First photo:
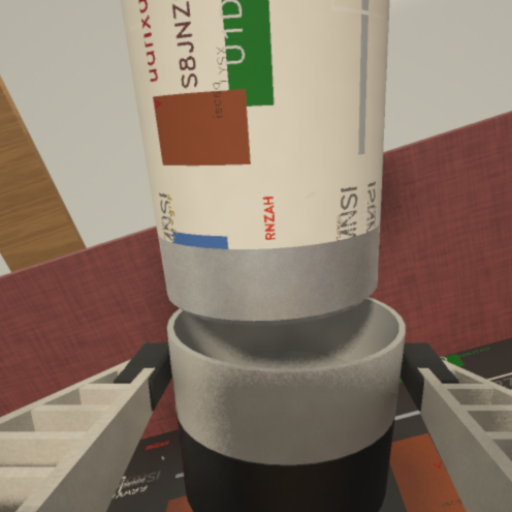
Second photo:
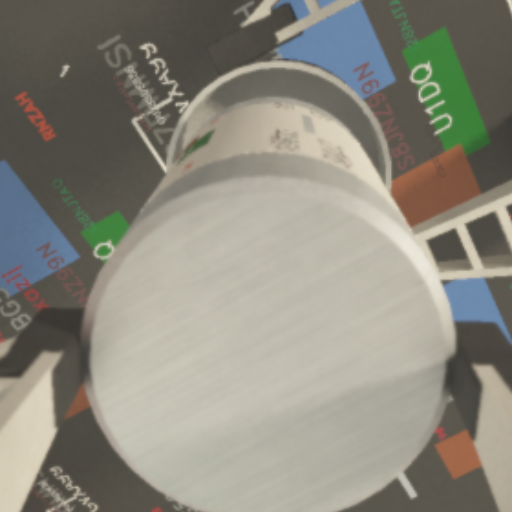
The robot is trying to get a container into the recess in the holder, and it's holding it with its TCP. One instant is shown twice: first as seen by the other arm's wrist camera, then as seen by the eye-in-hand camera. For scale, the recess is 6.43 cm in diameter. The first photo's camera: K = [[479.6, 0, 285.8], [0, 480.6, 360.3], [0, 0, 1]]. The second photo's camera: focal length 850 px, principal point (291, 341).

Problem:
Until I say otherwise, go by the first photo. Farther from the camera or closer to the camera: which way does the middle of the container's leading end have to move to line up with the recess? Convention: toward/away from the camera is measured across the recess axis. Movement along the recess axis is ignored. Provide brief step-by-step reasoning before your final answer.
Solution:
Leading end at (273, 288), recess at (286, 318)
Gap along the axis ≈ 8.0 mm
Pushed straight in, it lands at (273, 314)
Its miss has a component of 3.9 px farther from the camera
Scale that way ≈ 1.21 px/mm
Offset = 3.9 / 1.21 = 3.2 mm
=> closer

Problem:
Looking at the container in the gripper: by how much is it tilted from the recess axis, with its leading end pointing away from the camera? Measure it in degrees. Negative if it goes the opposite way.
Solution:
1

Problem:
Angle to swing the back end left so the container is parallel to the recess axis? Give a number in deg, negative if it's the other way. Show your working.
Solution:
Leading end at (273, 288)
50 mm back along its center line: (261, 90)
If it were straight, that would be at (271, 90)
The difference has a component of 9.8 px left
At about 4.11 px/mm, that's 9.8 / 4.11 = 2.4 mm
Its back end leans asin(2.4 / 50) = 3° that way, so its leading end points right
=> -3
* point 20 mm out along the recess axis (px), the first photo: (286, 249)
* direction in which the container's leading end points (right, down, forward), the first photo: [0.04, 0.89, 0.45]
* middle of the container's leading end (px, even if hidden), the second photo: (273, 201)
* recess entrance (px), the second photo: (278, 180)
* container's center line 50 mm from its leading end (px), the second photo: (272, 245)
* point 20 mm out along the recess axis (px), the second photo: (276, 190)
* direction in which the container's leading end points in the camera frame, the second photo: [-0.01, -0.36, 0.93]
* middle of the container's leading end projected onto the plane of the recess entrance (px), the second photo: (274, 196)

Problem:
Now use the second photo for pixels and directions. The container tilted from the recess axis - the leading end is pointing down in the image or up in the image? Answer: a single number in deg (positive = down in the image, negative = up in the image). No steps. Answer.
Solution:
-2

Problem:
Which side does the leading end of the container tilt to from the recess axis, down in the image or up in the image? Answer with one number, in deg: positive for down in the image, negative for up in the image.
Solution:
-2
